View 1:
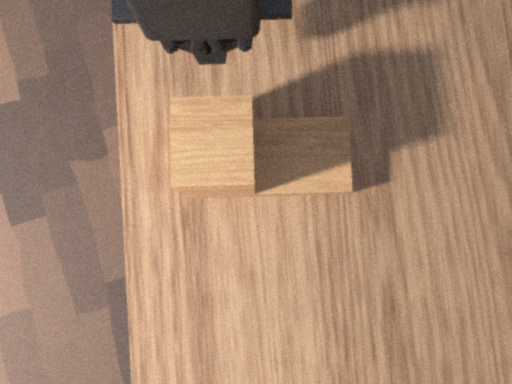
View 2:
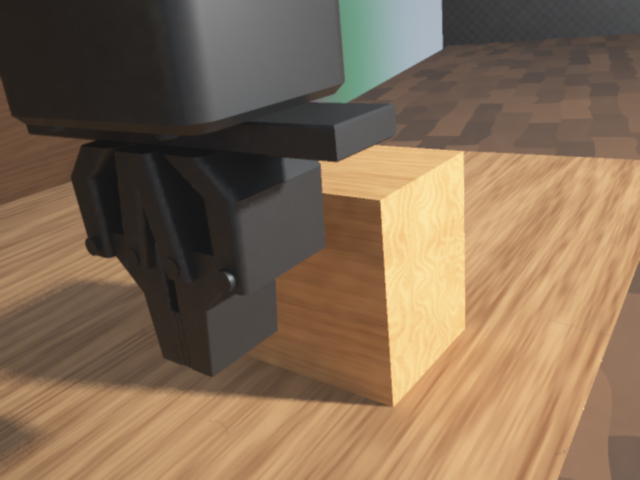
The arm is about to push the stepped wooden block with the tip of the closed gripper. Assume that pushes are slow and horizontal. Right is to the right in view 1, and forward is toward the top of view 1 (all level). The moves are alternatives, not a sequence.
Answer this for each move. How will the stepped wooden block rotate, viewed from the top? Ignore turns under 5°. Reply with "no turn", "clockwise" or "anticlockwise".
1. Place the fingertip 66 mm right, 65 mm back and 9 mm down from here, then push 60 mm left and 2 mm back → no turn
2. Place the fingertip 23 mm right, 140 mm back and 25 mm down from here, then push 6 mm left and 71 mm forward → no turn
